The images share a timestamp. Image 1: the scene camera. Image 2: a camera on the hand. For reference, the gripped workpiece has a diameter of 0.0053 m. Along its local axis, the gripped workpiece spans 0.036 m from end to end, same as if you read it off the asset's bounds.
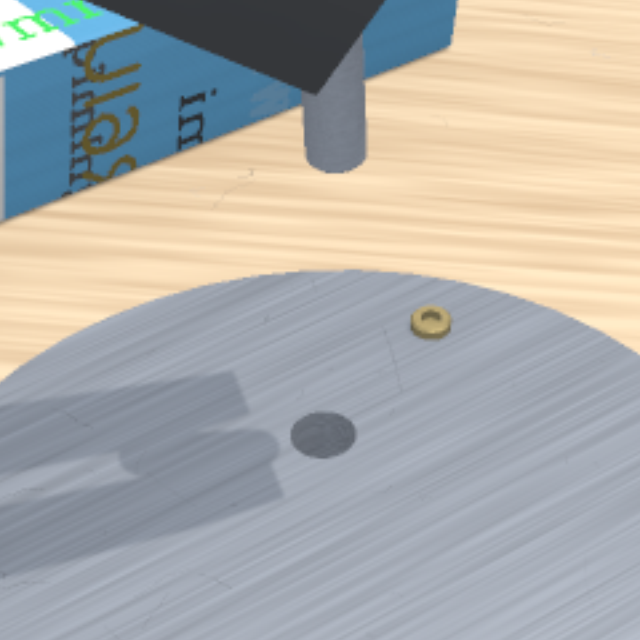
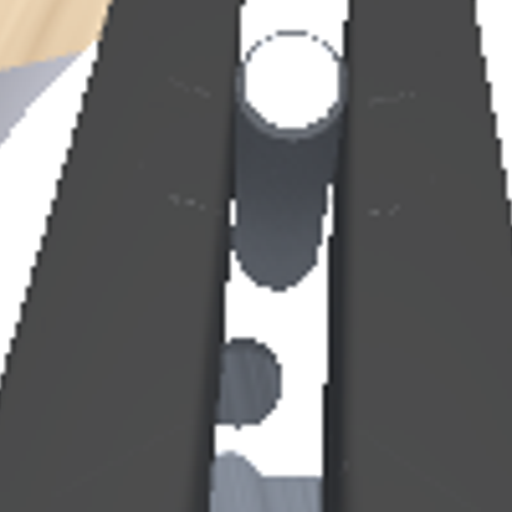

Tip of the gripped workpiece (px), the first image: (336, 157)
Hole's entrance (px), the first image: (323, 434)
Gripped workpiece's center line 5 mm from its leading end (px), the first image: (334, 110)
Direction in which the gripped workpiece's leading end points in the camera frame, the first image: [0.03, 0.72, 0.69]
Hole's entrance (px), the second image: (240, 382)
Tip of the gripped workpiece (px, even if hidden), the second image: (277, 248)
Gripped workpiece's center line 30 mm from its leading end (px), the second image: (289, 113)
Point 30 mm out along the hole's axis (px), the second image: (242, 290)
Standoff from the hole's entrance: 35 mm
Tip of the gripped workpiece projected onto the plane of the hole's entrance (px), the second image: (269, 361)
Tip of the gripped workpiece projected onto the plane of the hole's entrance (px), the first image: (344, 445)

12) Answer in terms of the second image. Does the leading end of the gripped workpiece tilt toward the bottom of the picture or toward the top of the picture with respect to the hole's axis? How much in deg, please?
Up, 1°

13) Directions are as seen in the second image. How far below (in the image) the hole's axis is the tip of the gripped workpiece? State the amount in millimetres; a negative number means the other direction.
-1

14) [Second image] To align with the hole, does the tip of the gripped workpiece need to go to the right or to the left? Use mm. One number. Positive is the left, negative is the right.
2
